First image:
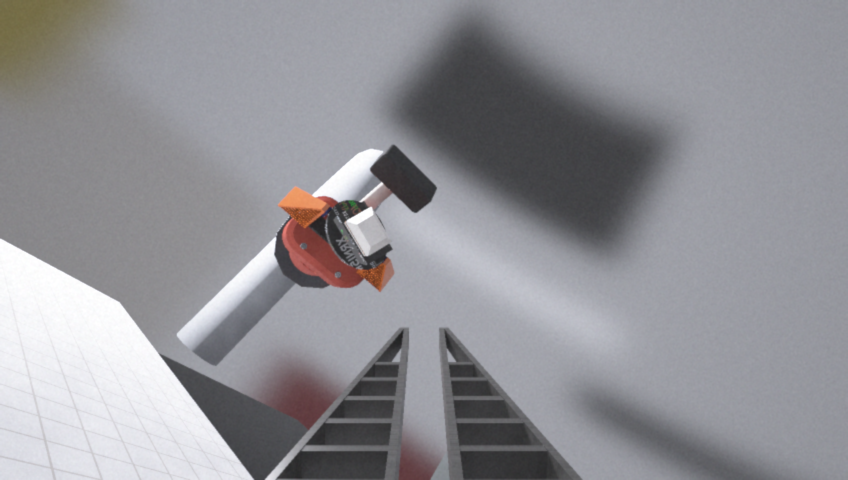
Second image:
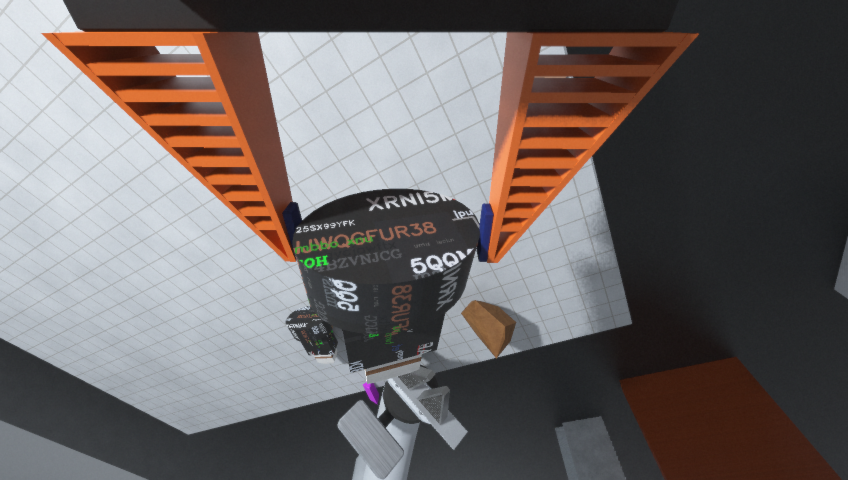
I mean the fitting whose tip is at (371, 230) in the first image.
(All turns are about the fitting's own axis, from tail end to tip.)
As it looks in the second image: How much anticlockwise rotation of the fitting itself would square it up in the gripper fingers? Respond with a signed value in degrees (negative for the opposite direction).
-18
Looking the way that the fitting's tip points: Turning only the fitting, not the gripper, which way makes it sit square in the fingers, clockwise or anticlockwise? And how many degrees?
clockwise, 18°
